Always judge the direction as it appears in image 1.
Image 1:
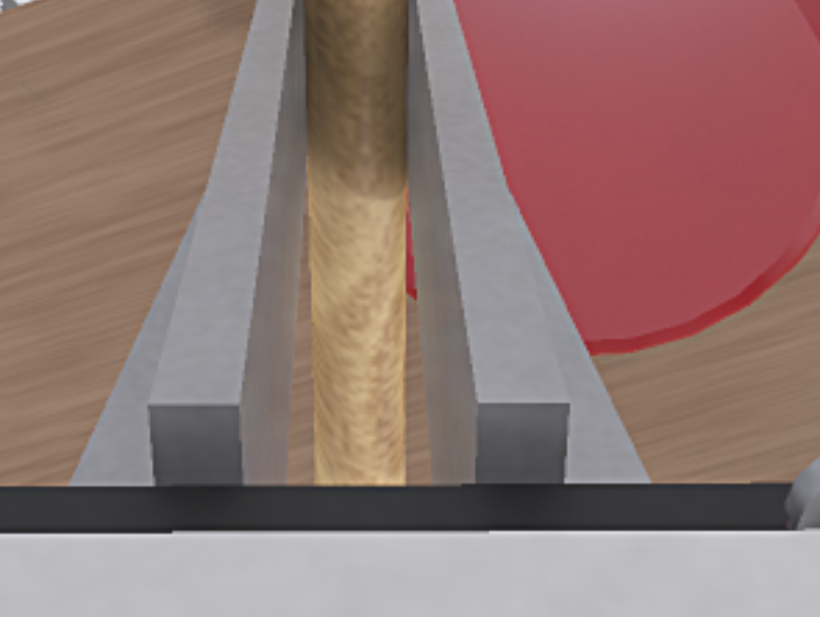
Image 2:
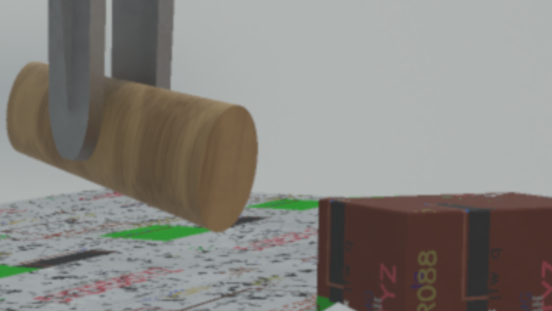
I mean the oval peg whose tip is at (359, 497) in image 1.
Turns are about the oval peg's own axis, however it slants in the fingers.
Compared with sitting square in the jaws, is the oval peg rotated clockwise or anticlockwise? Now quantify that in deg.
Anticlockwise, 9 degrees
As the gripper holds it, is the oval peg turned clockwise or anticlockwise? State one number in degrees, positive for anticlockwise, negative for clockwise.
+9
